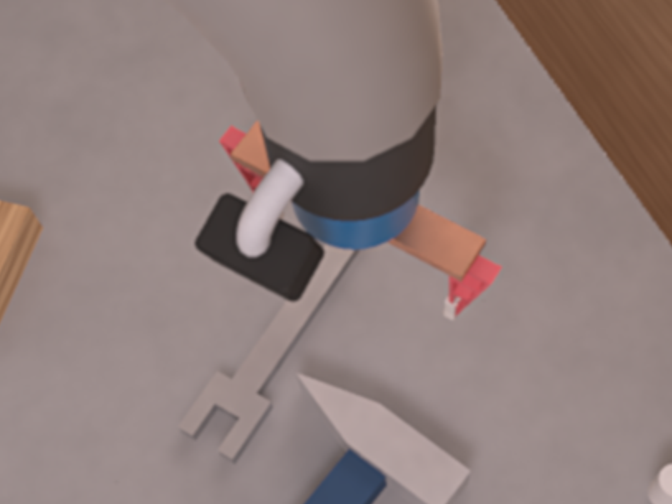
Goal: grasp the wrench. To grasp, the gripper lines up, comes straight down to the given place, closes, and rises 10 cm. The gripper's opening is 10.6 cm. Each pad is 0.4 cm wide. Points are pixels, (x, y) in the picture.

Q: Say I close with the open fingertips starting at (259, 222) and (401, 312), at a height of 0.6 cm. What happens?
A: It's held firmly, and lifts cleanly.
